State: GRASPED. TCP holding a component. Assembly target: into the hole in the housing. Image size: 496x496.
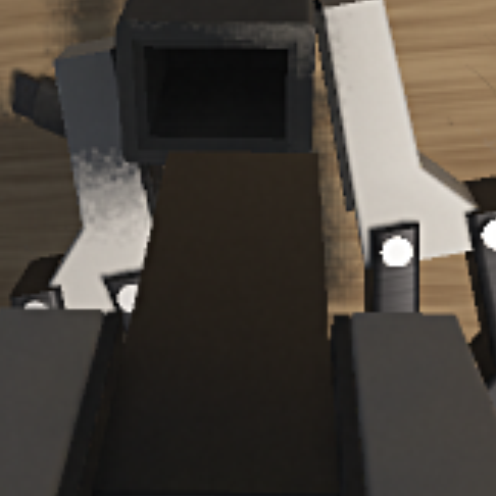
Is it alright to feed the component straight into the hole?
Not yet. Move the component 4.5 mm left and 1.7 mm closer to the camera. Then slide it straight in.
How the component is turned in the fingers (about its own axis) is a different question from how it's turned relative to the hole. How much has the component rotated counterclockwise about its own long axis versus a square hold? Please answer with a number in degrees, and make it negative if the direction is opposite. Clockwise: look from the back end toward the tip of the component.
0
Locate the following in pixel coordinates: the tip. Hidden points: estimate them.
(243, 194)
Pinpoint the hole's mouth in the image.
(216, 96)
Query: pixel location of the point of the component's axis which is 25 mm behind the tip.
(235, 300)
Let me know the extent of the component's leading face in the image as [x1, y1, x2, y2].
[168, 150, 318, 236]
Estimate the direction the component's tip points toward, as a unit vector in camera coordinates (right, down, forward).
[0.00, -0.53, 0.85]
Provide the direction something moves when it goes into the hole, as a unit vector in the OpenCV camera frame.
[0.00, -0.53, 0.85]
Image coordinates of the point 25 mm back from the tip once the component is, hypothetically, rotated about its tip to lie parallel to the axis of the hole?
(235, 300)
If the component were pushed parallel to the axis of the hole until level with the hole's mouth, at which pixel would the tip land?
(249, 113)
